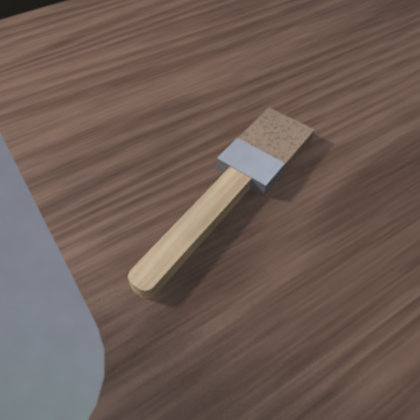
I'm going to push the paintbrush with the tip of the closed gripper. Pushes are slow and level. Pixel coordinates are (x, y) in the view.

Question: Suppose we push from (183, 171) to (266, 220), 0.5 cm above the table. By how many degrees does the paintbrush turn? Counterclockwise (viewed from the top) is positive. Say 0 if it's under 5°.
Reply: 35
